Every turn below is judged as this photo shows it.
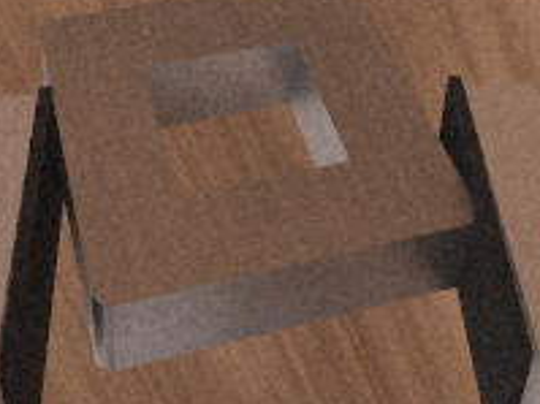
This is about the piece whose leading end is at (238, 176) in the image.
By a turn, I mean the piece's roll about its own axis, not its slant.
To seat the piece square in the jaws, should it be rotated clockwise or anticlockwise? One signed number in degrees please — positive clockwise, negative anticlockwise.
14
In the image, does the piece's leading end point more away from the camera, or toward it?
away
